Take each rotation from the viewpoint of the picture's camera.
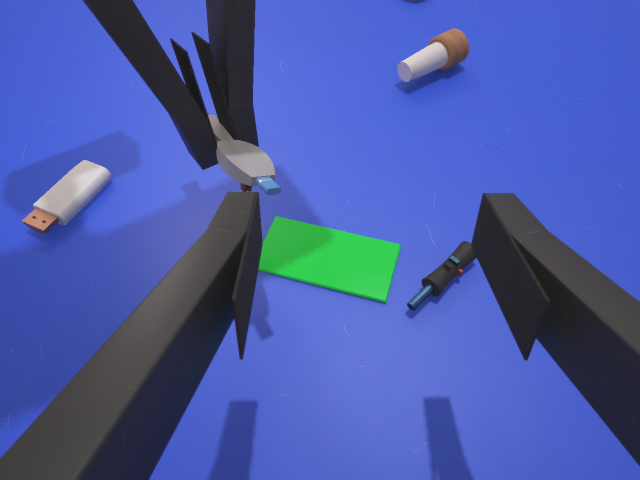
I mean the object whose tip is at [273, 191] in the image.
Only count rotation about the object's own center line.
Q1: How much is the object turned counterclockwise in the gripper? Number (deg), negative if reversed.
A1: -20

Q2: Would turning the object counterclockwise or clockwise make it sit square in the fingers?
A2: counterclockwise
